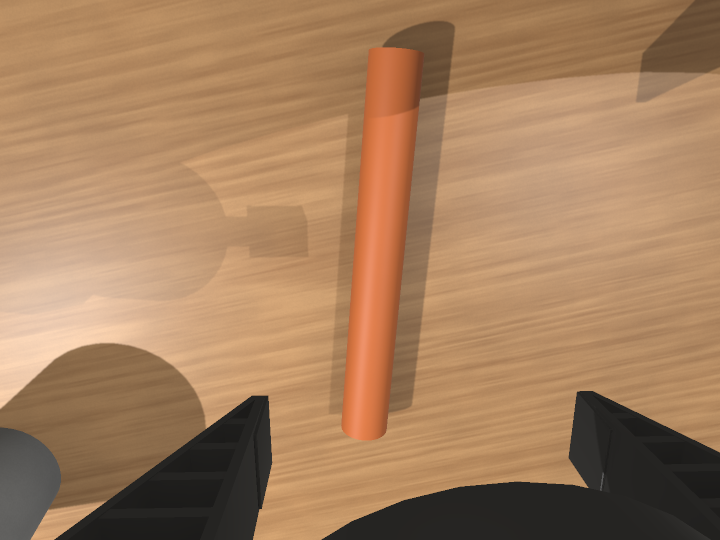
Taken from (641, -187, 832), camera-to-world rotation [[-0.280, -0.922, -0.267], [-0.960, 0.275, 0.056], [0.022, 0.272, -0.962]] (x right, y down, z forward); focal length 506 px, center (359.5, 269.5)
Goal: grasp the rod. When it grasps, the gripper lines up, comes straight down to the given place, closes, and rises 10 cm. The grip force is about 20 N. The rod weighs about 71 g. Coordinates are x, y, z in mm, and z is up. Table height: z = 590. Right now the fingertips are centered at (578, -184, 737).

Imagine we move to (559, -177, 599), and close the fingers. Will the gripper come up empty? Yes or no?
No

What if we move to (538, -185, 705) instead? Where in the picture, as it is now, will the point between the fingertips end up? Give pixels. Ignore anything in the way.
(441, 476)

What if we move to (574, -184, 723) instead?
(418, 407)

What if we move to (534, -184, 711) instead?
(447, 503)

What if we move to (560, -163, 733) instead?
(348, 503)

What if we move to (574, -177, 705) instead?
(383, 381)

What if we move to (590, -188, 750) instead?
(434, 409)

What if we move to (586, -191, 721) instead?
(430, 352)
